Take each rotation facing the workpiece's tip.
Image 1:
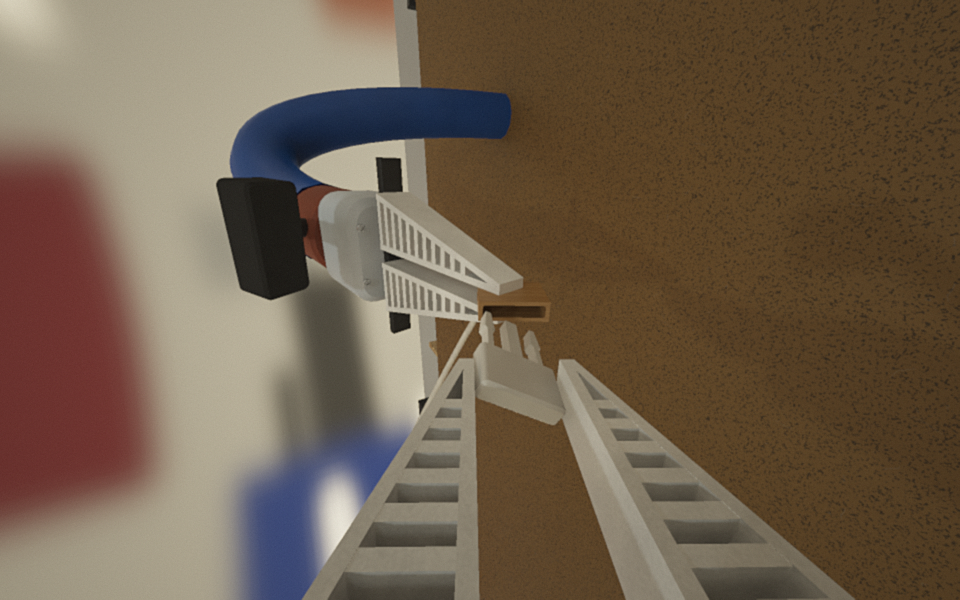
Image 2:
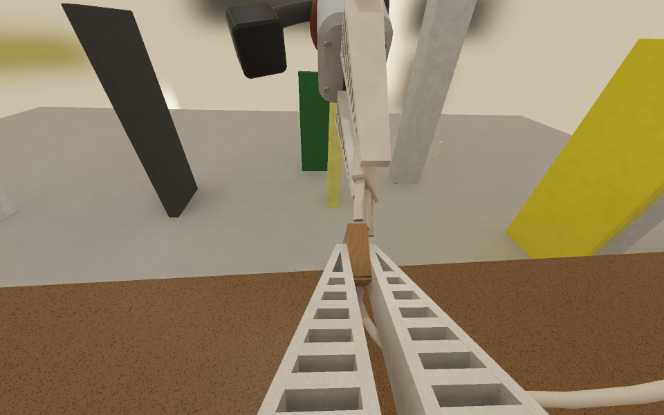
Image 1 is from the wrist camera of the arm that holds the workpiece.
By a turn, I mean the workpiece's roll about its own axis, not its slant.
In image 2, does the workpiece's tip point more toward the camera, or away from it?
Toward
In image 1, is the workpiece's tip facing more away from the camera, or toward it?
Away
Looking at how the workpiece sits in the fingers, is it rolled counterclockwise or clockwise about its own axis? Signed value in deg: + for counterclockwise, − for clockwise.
25.9
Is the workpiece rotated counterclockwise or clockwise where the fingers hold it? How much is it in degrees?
25.9 degrees counterclockwise
